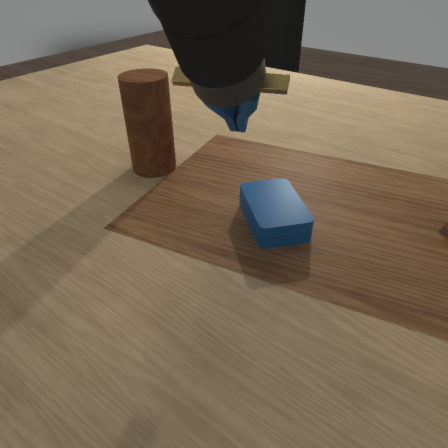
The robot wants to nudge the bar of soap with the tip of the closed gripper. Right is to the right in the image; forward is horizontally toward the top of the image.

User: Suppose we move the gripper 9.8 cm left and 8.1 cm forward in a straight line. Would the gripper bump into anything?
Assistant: Yes.
